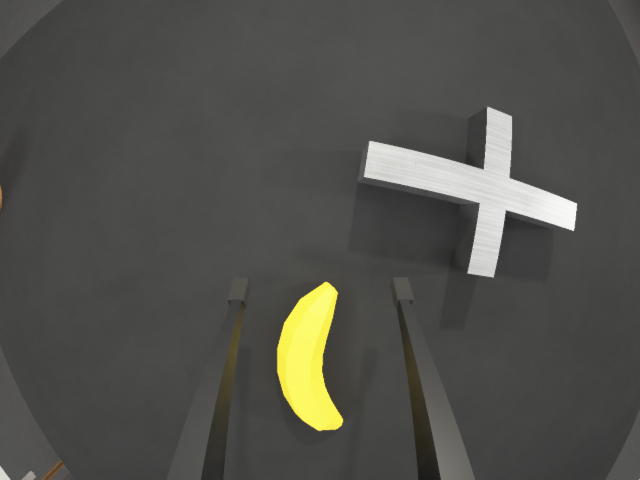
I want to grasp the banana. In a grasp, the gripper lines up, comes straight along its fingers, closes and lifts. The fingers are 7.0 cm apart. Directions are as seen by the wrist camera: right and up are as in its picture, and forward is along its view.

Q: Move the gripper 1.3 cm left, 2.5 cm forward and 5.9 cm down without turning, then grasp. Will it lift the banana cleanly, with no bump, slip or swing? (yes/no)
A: yes

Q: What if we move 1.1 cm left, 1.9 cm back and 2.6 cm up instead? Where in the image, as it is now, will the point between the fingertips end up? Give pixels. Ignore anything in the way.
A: (293, 227)

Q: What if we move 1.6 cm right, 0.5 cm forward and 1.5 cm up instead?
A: (351, 252)
